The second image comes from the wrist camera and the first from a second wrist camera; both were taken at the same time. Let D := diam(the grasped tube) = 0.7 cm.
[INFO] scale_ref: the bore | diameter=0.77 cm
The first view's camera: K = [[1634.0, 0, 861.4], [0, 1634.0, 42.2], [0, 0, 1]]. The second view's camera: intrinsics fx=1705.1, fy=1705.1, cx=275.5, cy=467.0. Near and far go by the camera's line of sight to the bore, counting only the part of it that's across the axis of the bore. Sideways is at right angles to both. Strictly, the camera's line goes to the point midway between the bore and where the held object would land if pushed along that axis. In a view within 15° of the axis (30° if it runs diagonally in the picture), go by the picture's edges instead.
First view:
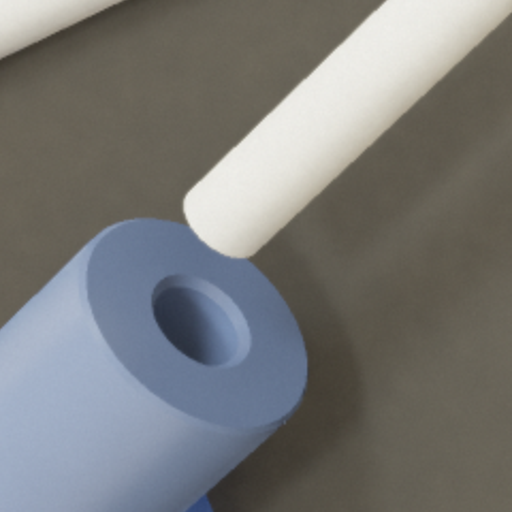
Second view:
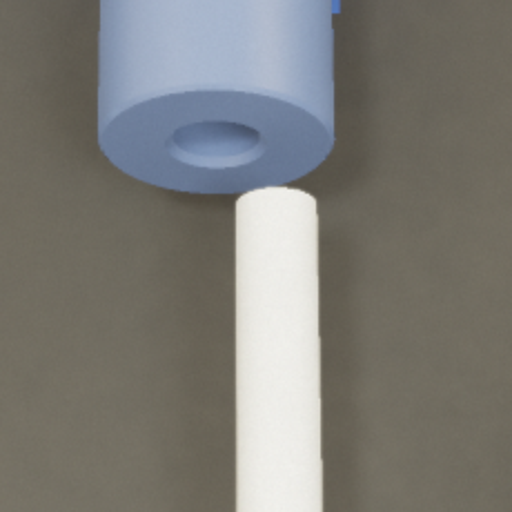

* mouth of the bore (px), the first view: (202, 320)
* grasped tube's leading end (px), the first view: (222, 222)
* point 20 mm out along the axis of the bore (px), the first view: (366, 166)
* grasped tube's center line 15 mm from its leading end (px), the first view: (345, 105)
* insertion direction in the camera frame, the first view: [-0.73, 0.63, 0.25]
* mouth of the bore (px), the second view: (216, 145)
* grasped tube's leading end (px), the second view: (276, 205)
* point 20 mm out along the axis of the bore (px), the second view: (216, 359)
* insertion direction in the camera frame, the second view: [-0.01, -0.96, 0.27]
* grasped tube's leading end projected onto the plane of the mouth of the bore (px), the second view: (275, 142)
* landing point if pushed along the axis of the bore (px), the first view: (175, 267)
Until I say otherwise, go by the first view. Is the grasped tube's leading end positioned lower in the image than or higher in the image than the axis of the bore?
higher
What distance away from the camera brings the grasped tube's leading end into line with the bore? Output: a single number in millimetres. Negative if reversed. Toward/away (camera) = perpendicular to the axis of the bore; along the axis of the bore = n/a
-3
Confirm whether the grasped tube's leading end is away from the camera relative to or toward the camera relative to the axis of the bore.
away
